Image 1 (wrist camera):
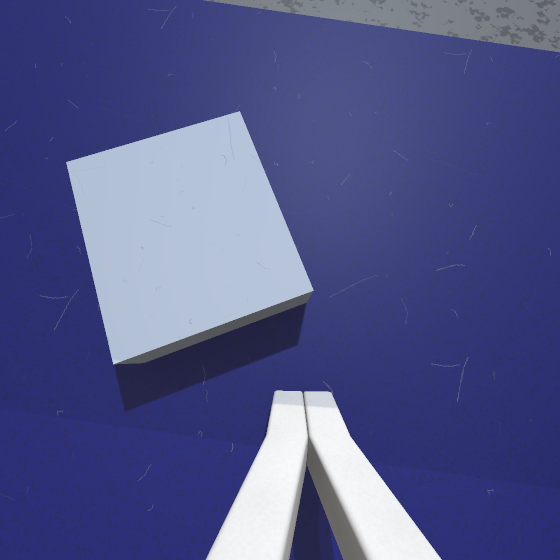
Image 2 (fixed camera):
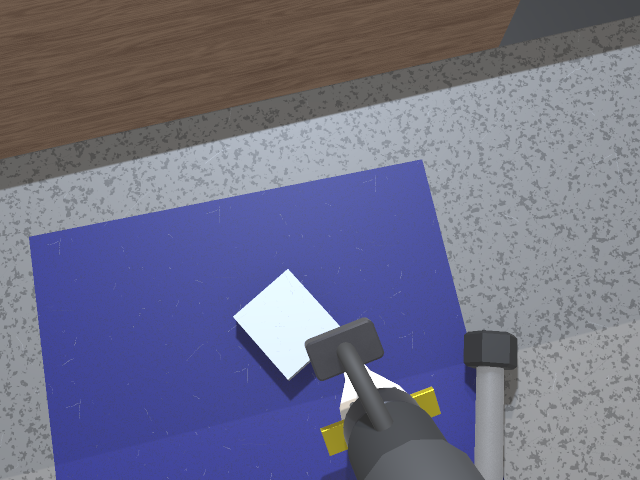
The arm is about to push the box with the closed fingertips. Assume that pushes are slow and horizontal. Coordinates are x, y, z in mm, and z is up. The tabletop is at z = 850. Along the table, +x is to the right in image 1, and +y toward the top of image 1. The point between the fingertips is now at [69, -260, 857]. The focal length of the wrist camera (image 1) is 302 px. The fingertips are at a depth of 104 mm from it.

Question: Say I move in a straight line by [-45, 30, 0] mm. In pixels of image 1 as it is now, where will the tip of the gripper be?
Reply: [179, 318]

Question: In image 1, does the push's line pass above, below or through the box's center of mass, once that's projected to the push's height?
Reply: Below it

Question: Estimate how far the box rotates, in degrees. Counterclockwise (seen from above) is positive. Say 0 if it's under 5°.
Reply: -18
